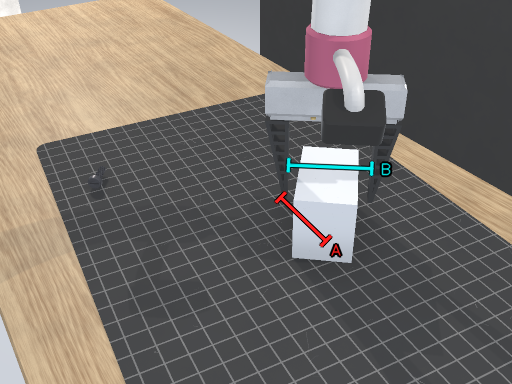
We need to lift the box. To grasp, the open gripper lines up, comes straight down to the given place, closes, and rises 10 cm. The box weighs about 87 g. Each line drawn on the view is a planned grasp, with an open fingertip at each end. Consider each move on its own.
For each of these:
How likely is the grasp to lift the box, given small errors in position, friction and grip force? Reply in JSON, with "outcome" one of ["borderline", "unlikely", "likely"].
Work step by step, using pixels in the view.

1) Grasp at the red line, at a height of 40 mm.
Open fingertips: (280, 197) and (325, 240)
Way in: clear.
The fingers overlap it by 26 mm from their tips.
They meet a corner or a slope.
That's too steep for friction to hold.
Answer: {"outcome": "unlikely"}

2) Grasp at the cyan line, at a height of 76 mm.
Open fingertips: (288, 165) and (371, 168)
Way in: clear.
Between the pads: nothing. They close 10 mm short of it.
Answer: {"outcome": "unlikely"}
